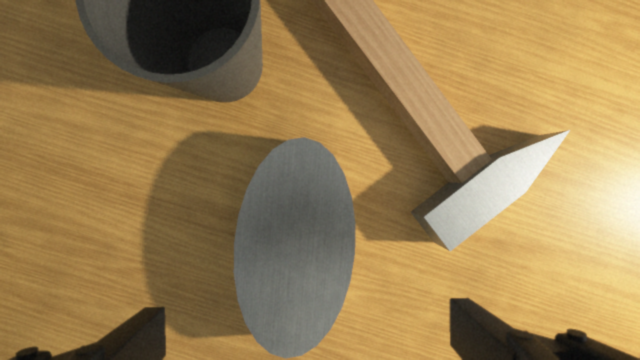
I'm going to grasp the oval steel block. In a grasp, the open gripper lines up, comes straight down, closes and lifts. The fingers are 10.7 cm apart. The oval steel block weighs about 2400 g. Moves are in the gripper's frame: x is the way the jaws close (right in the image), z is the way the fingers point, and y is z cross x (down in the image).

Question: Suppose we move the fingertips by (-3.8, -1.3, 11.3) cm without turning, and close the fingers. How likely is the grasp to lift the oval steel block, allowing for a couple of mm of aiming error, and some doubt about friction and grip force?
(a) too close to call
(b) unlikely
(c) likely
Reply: b
